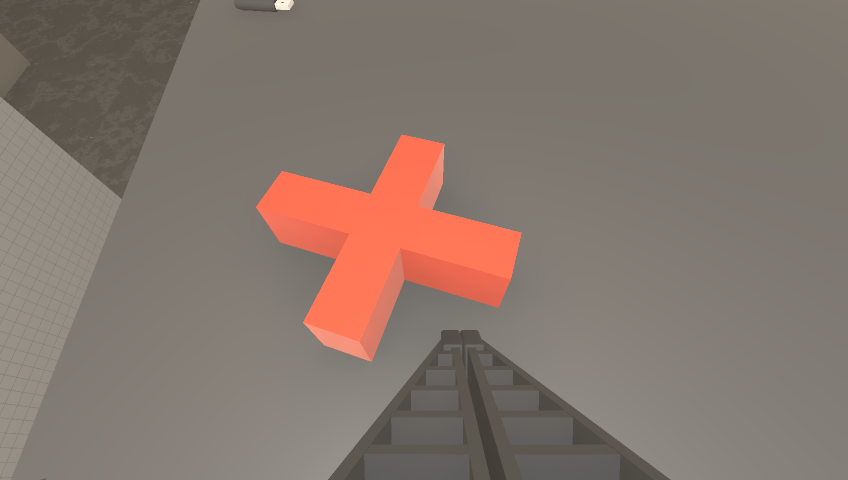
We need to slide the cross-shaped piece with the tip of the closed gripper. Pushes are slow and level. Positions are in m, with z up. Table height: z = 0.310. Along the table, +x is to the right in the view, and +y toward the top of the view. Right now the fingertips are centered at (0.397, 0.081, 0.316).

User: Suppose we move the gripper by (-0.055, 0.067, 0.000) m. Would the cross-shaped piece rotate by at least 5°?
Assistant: Yes.

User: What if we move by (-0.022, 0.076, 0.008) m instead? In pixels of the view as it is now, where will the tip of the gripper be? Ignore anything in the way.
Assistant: (410, 197)

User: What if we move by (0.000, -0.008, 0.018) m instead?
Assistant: (464, 362)
